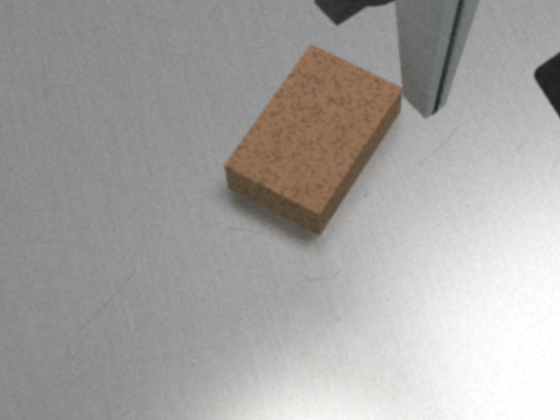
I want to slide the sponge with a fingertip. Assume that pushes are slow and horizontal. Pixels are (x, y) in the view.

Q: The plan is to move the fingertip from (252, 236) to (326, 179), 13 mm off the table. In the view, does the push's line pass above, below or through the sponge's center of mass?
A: Below it

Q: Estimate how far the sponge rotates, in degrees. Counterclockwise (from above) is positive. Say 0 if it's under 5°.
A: 16
